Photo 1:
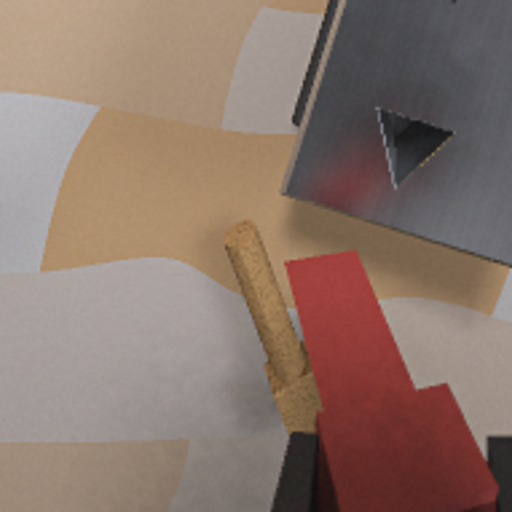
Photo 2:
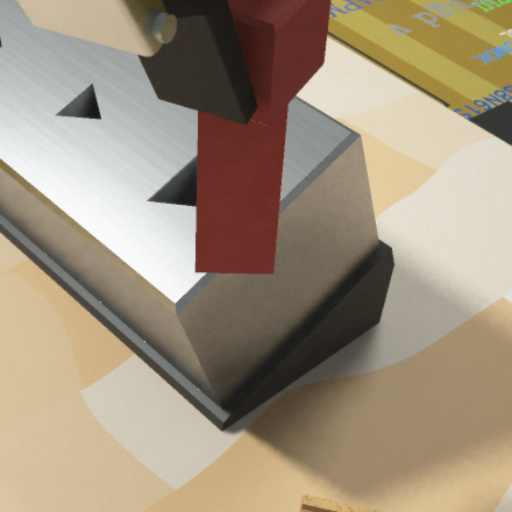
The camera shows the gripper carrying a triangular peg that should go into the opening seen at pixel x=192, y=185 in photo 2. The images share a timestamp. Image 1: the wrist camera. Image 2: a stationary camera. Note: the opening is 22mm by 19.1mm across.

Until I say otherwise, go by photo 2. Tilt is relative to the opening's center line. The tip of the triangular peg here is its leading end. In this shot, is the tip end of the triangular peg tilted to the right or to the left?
It's tilted to the left.
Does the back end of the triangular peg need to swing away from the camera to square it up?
No
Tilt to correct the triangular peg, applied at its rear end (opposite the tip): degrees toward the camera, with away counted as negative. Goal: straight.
8.3°
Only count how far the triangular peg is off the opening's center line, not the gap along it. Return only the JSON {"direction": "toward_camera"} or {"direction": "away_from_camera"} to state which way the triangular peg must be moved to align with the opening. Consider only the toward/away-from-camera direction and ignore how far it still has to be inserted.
{"direction": "away_from_camera"}
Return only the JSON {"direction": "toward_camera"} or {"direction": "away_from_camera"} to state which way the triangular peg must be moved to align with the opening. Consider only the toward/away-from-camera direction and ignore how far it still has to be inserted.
{"direction": "away_from_camera"}
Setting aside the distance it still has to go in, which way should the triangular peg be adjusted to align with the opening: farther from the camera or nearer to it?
Farther
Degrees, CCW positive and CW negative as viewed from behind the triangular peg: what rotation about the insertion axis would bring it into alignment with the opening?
-16.5°
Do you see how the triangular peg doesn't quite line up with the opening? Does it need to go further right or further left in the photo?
It needs to go further left.
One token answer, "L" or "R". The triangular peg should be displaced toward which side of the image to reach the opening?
L
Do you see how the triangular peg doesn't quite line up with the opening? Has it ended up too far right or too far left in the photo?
It's ended up too far right.
